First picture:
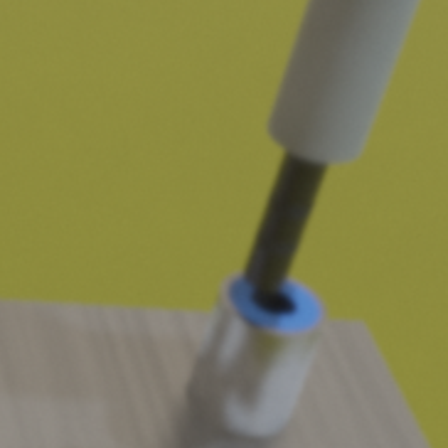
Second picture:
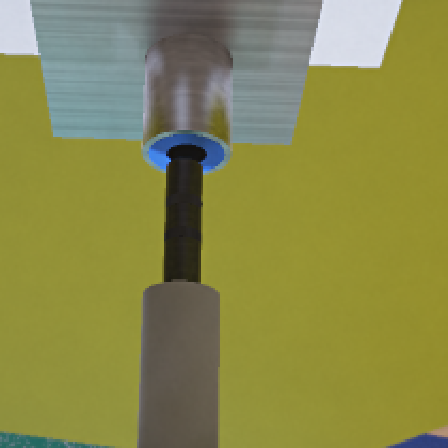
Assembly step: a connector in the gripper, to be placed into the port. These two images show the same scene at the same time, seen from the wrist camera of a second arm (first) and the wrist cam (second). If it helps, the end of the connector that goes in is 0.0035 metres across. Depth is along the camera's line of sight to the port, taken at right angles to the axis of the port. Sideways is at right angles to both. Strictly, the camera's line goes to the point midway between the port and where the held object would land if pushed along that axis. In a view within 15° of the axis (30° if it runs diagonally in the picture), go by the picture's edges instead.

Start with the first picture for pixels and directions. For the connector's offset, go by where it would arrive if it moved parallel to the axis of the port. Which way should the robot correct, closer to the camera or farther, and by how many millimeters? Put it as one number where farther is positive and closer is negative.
+1 mm

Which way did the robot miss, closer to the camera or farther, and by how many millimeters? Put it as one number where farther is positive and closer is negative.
-1 mm

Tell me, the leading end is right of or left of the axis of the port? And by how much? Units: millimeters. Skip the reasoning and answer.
left, 1 mm
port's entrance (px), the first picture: (273, 302)
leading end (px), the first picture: (261, 283)
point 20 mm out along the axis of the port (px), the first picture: (351, 90)
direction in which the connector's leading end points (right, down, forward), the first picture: [-0.12, 0.79, 0.60]
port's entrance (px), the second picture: (186, 154)
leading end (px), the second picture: (184, 162)
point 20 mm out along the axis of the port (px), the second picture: (182, 343)
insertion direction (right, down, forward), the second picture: [0.02, -0.95, 0.31]
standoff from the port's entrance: 2 mm
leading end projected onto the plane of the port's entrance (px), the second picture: (185, 145)
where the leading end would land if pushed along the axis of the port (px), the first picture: (255, 302)
